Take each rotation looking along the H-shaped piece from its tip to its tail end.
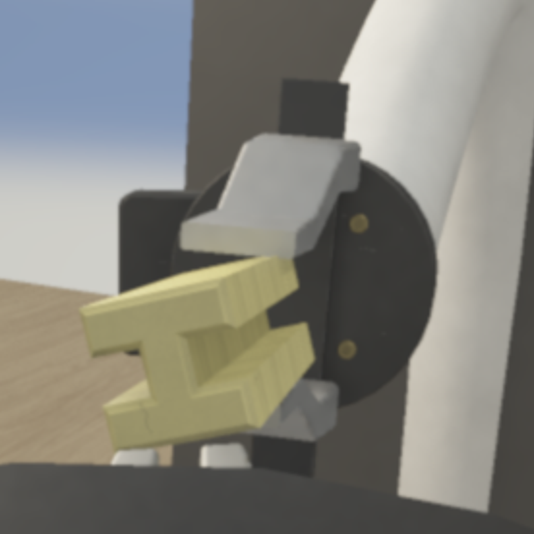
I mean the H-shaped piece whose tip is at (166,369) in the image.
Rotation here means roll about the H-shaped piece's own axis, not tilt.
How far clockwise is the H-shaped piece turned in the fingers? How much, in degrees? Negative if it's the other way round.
-18
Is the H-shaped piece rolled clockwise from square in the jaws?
No
